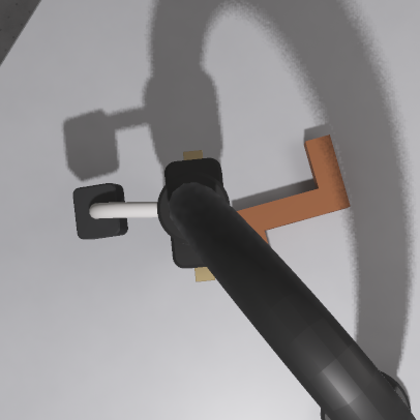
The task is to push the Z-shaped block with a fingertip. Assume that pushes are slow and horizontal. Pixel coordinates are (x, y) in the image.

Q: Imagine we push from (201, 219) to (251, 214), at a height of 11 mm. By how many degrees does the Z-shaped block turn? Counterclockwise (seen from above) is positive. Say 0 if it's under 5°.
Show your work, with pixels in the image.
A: In the image, it goes mostly right.
The center of mass is at (290, 210).
The push's line passes through the center of mass.
Pushing right, through the center of mass, slides it with almost no turn.
Answer: 0
